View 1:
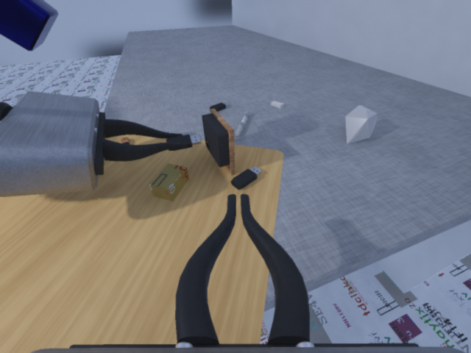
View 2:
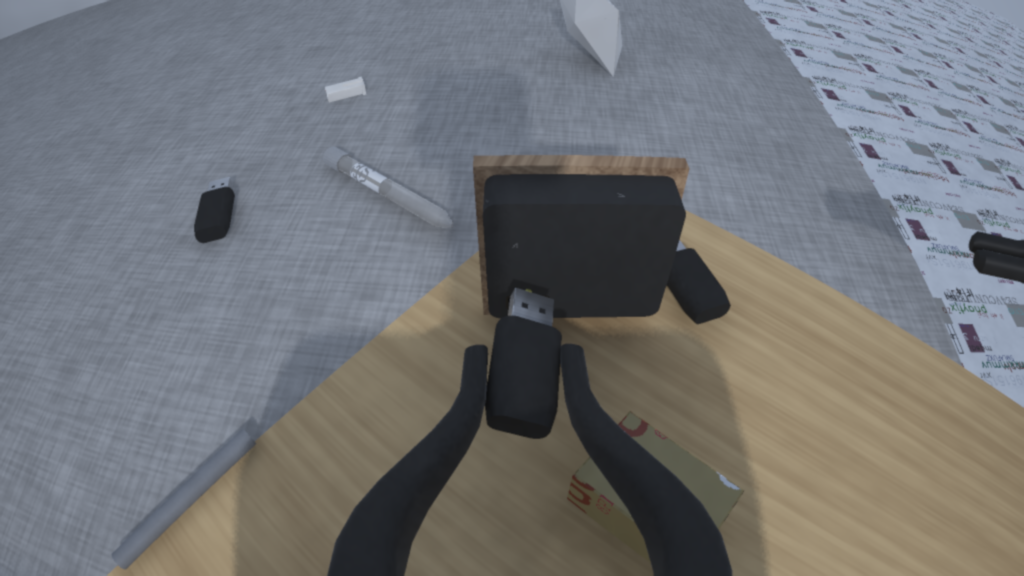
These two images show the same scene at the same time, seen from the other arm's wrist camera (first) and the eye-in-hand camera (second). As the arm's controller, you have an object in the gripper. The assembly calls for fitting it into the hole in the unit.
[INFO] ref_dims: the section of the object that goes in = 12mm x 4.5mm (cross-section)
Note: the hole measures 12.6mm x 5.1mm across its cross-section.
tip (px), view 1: [200, 138]
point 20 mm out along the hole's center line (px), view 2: [529, 353]
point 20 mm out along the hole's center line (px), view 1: [194, 149]
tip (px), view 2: [532, 297]
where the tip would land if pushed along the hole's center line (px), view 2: [531, 272]
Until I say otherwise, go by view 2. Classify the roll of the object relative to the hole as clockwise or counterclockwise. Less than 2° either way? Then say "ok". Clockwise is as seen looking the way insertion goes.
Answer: clockwise
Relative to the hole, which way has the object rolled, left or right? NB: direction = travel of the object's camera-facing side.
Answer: right
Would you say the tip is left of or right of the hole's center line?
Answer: right
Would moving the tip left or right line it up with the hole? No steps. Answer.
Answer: left
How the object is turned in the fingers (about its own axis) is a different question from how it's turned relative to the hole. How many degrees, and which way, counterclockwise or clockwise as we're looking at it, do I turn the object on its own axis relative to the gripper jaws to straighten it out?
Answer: 20 degrees counterclockwise
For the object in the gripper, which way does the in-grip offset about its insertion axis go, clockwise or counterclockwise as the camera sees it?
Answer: clockwise
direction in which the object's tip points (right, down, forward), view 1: [0.95, -0.23, 0.23]
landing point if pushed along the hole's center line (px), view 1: [207, 137]
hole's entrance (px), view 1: [208, 145]
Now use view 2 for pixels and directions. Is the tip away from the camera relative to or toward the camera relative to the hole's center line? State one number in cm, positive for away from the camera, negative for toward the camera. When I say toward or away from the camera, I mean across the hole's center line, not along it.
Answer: -1.4
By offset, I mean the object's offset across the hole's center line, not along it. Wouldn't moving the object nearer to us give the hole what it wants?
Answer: No
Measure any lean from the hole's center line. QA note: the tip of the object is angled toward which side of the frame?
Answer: Right
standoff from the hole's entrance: 1.0 cm
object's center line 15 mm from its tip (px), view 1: [188, 141]
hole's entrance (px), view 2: [527, 302]
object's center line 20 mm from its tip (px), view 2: [526, 354]
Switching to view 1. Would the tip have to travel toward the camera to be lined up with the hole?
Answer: no
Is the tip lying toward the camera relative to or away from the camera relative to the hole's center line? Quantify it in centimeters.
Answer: toward, 0.8 cm
